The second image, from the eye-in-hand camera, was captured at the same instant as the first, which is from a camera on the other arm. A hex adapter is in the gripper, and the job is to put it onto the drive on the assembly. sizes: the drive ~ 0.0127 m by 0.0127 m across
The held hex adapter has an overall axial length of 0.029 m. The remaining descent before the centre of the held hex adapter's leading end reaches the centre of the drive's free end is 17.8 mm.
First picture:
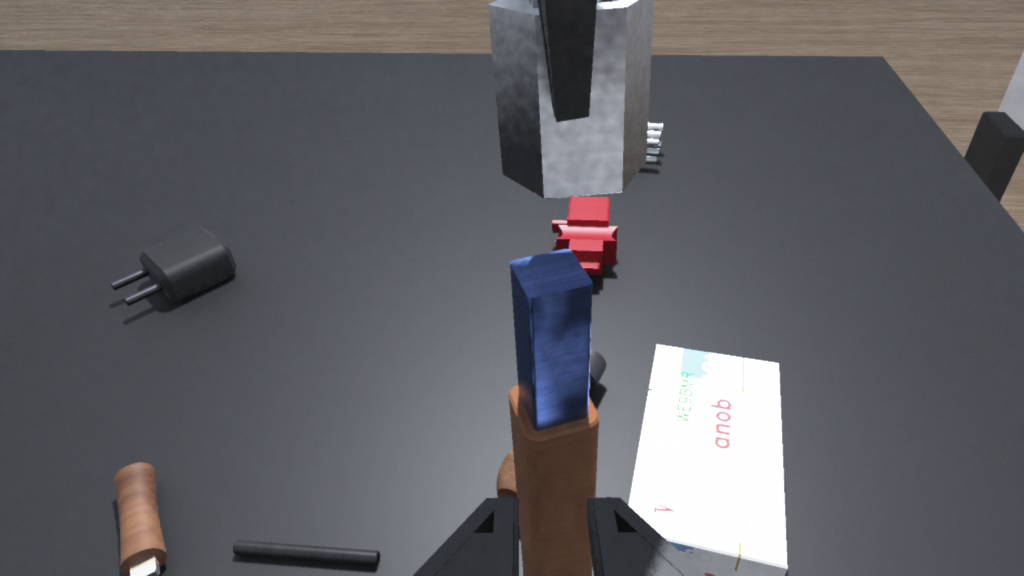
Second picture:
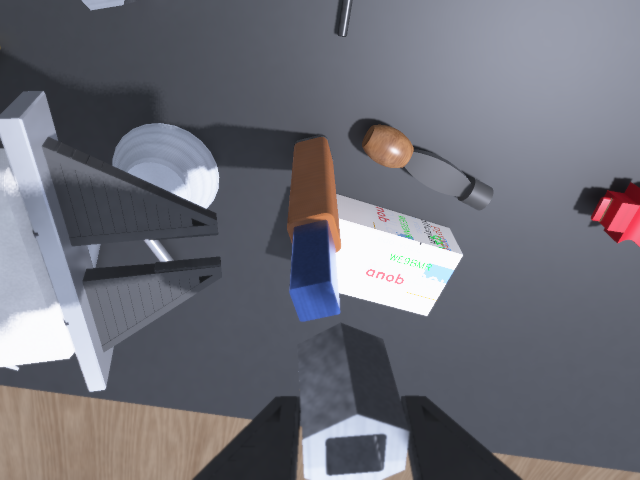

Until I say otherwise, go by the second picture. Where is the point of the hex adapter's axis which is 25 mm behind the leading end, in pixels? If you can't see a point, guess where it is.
(353, 440)
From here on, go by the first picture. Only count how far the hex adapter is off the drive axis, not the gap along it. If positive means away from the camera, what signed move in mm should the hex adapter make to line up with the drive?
-7.0 mm
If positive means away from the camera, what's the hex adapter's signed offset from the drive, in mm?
+7.0 mm
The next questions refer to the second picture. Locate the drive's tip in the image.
(315, 302)
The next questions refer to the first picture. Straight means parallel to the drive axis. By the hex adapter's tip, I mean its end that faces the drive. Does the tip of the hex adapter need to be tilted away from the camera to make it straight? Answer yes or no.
yes
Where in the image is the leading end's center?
(574, 169)
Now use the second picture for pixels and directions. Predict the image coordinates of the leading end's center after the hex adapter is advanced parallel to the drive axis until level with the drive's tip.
(337, 315)
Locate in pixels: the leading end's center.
(340, 359)
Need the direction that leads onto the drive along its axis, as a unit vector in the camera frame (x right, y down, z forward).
[-0.01, -0.52, 0.85]
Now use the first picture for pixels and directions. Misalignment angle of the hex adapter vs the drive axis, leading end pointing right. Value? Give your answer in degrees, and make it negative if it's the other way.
1.4
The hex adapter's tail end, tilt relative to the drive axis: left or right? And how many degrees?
Left, 1.4 deg
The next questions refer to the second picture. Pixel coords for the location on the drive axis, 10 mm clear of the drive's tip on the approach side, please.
(315, 324)
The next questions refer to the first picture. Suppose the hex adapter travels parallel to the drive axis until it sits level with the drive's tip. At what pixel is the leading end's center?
(573, 251)
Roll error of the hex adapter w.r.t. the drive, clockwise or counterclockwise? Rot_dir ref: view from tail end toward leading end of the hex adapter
Clockwise
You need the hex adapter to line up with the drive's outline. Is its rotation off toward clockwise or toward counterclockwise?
It's off toward clockwise.
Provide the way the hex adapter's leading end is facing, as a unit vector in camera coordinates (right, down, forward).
[0.07, 0.83, 0.56]
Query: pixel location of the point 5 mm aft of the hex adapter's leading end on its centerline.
(573, 143)
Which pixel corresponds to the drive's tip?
(550, 272)
